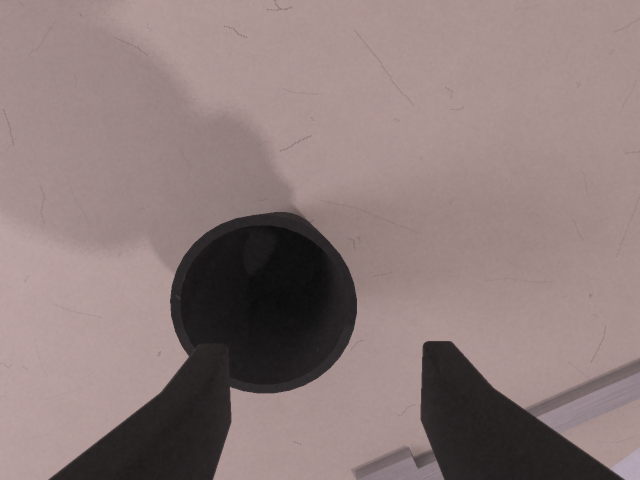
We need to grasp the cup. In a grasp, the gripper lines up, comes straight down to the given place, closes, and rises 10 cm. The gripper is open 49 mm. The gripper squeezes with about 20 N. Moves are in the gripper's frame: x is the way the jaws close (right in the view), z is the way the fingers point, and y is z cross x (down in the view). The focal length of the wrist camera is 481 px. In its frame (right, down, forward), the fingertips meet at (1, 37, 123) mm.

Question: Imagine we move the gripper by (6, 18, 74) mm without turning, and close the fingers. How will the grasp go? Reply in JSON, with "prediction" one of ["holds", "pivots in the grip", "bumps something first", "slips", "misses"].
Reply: {"prediction": "bumps something first"}
